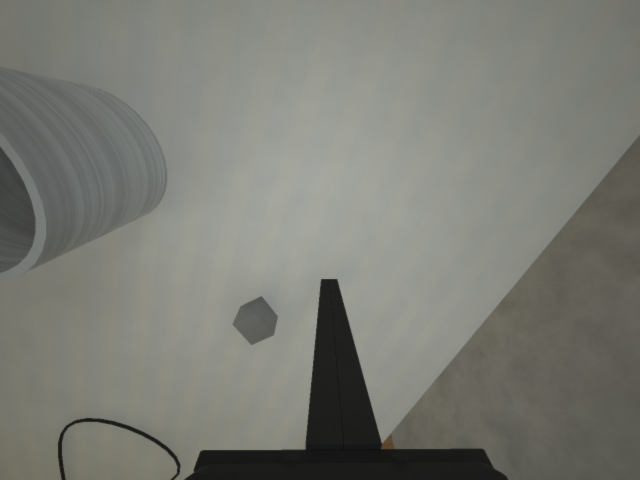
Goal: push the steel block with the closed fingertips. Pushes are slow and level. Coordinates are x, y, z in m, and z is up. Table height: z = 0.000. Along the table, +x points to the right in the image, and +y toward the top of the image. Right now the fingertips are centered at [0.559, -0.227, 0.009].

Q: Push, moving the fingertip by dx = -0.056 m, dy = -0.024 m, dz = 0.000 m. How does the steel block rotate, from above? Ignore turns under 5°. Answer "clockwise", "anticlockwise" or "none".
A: anticlockwise

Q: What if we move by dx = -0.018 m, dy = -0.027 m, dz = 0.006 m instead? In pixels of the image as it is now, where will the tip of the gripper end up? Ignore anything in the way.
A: [305, 318]

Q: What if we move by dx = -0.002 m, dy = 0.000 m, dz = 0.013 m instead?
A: [326, 295]

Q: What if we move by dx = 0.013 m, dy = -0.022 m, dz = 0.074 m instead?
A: [359, 404]
